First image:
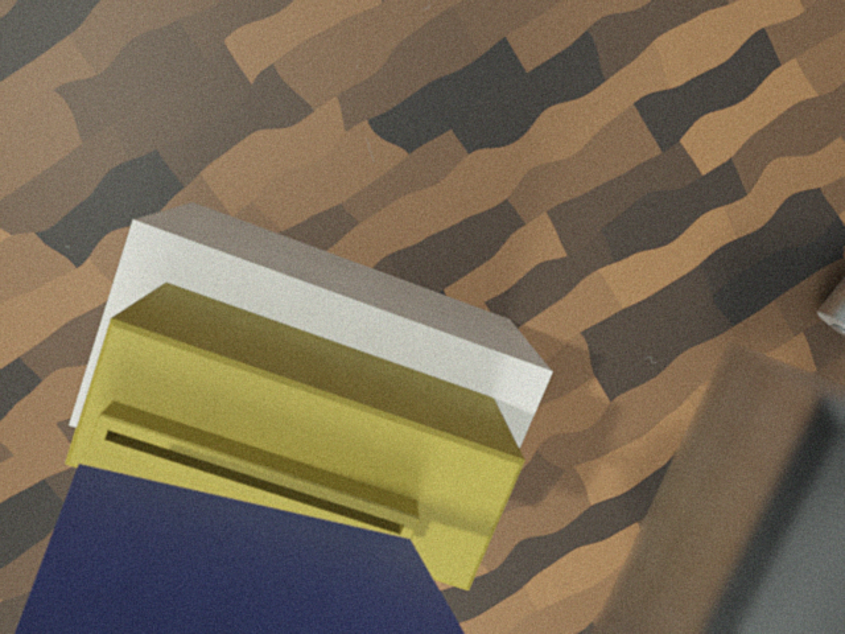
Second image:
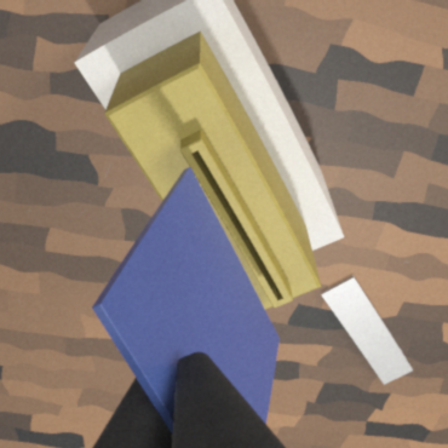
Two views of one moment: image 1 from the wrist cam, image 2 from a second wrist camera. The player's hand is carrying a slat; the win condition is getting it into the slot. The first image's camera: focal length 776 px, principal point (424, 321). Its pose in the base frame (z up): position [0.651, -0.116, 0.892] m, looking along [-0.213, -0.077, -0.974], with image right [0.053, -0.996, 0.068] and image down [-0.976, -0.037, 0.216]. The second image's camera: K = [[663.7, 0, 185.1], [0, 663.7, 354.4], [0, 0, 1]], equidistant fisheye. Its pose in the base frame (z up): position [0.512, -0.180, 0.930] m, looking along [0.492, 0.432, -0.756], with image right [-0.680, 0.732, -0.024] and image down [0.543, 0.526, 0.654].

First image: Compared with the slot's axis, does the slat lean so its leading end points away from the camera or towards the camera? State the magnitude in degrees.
Away, 5°

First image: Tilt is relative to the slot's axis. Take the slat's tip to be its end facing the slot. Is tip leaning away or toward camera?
away

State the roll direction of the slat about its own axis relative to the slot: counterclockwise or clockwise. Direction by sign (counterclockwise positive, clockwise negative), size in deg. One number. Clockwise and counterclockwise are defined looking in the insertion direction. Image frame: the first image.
0

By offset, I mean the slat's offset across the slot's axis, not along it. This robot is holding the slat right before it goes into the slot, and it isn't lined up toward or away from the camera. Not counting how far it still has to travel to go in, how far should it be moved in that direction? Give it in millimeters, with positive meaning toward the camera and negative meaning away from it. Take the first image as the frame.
-2.5 mm

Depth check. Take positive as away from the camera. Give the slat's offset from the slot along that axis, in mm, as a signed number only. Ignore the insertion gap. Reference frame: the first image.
-2.5

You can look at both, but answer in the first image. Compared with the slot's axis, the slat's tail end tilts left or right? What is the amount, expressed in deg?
Right, 11°

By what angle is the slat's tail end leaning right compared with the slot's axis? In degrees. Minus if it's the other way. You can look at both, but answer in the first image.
11
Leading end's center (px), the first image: (254, 508)
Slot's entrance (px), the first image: (258, 483)
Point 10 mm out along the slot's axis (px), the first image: (251, 505)
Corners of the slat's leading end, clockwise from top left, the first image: (82, 463), (407, 537), (403, 547), (79, 474)
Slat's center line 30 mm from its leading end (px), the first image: (269, 592)
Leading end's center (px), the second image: (234, 257)
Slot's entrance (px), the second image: (241, 230)
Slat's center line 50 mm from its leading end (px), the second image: (207, 342)
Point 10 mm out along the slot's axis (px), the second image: (242, 246)
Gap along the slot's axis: 15.8 mm
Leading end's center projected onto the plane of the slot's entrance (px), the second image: (233, 231)
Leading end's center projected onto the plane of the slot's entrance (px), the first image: (265, 473)
